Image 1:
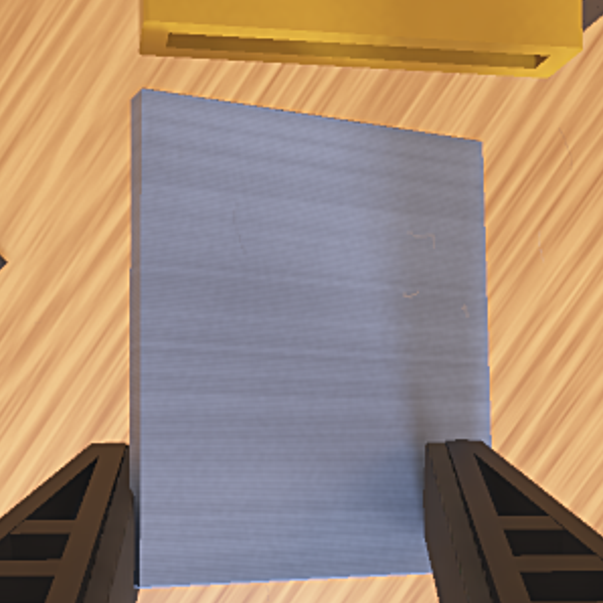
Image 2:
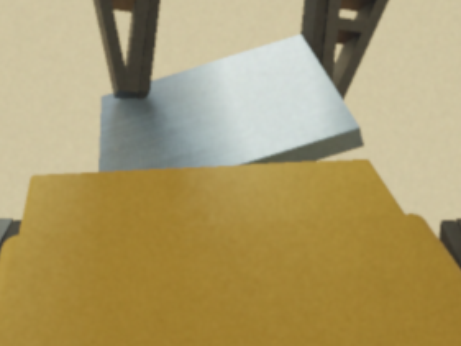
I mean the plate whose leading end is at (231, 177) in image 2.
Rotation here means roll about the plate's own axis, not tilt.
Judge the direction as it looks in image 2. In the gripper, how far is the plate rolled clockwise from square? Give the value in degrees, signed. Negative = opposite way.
-26
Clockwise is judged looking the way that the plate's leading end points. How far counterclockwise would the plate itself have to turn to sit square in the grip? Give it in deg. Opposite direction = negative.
26
